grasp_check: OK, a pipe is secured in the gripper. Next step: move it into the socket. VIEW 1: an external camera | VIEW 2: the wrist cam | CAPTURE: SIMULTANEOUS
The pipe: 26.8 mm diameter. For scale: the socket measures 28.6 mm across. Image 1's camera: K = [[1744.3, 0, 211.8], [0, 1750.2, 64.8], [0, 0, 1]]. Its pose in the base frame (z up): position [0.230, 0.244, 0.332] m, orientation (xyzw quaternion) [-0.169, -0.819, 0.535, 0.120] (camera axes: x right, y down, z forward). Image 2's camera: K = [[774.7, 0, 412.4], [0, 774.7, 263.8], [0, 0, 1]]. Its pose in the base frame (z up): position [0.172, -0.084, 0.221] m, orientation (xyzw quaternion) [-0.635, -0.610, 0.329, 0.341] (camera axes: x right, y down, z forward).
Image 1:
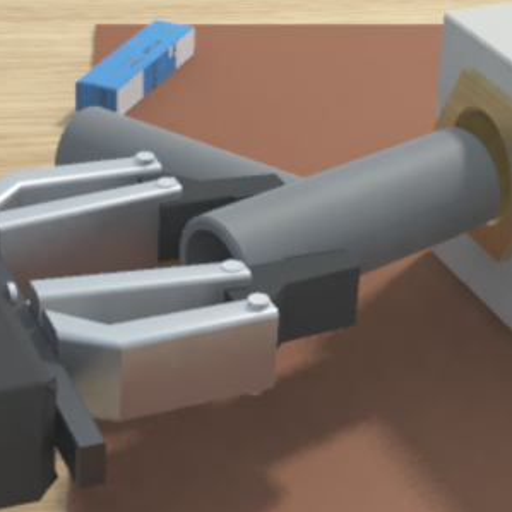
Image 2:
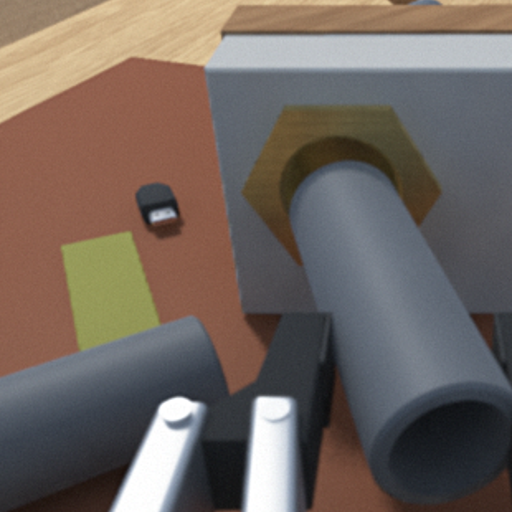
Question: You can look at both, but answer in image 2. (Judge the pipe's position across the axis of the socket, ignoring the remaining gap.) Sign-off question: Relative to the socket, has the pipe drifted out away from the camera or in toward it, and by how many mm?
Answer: Out away from the camera, 1.7 mm

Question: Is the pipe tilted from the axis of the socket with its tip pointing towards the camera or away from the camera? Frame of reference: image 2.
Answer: away

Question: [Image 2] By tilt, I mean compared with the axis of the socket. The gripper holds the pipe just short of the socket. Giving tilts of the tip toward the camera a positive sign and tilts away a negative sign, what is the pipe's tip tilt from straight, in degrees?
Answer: -3°

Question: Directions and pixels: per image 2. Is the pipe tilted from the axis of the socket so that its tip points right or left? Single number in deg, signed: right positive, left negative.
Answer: -16

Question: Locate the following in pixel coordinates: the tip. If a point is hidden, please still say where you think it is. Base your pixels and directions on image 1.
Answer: (461, 177)

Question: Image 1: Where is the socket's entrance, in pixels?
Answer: (480, 165)

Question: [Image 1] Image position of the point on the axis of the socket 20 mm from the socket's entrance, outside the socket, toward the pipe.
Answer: (411, 177)

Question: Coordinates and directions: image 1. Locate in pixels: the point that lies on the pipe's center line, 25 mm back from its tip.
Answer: (391, 204)

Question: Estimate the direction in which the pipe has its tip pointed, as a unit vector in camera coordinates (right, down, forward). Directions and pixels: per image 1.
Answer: [0.79, -0.23, 0.57]

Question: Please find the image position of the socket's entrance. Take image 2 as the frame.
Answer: (341, 192)

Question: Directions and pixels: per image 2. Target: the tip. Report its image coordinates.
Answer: (344, 211)

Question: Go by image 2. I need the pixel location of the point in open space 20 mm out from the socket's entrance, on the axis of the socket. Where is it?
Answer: (334, 234)

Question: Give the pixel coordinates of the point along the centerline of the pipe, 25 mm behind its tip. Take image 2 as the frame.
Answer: (368, 264)

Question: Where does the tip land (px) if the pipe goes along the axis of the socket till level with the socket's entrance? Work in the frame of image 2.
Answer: (346, 199)

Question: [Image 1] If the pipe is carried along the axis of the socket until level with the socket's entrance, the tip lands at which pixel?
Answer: (481, 174)

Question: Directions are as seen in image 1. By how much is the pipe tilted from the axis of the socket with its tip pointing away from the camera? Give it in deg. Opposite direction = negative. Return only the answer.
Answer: 14

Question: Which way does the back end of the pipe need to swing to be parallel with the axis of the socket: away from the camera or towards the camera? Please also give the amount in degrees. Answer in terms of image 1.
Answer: 14° away

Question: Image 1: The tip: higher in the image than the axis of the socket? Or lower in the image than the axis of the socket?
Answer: lower

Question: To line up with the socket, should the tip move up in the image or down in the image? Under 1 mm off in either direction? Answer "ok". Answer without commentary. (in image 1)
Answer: up
